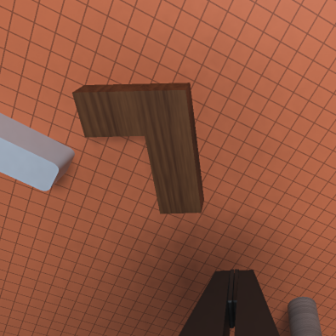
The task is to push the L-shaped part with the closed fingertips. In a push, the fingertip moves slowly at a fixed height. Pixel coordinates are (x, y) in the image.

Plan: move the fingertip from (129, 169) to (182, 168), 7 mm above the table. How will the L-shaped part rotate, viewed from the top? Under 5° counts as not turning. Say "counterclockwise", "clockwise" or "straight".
counterclockwise
